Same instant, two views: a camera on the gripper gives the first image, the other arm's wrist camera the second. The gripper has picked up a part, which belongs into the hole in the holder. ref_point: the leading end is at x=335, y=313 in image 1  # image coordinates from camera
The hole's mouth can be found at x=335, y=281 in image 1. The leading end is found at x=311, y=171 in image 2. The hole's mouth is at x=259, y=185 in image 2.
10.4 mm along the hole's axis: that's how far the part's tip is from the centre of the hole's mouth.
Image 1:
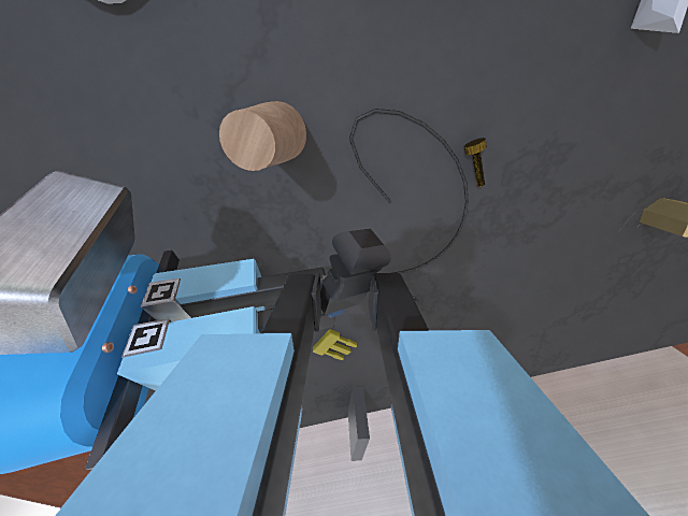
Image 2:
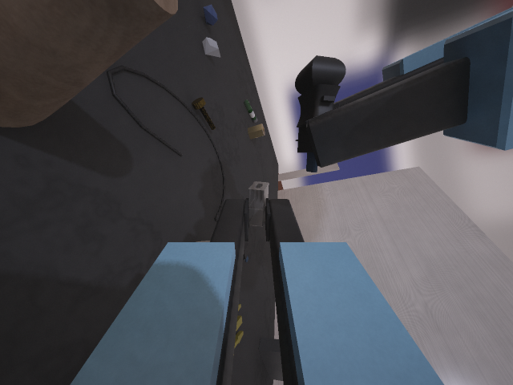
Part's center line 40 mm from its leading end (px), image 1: x=358, y=257
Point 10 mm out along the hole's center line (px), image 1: x=336, y=271
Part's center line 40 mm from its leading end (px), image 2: x=317, y=86
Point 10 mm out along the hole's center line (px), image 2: x=259, y=168
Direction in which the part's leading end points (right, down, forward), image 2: [0.00, 0.97, 0.25]
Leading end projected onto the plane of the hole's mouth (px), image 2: x=308, y=190
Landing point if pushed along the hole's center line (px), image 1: x=334, y=323
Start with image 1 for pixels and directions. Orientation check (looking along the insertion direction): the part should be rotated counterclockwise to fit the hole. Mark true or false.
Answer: False
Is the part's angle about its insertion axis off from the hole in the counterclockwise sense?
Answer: Yes.
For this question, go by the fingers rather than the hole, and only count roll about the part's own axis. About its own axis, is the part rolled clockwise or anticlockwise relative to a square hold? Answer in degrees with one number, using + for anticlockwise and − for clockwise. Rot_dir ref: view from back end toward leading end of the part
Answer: 27
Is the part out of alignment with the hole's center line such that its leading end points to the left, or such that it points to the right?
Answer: Left
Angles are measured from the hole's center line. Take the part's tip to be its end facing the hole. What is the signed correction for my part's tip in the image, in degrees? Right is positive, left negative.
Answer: 7°
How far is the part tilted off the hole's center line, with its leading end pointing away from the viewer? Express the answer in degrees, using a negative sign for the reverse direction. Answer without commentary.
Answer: -4
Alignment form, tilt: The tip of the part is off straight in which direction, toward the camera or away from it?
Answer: The tip is off straight by 4° toward the camera.
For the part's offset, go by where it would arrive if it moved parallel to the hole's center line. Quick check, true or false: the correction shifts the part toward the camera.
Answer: False
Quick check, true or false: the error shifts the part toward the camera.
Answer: True
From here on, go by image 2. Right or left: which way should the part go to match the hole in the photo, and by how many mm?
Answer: Left, 28 mm
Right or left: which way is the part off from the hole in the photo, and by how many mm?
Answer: Right, 28 mm
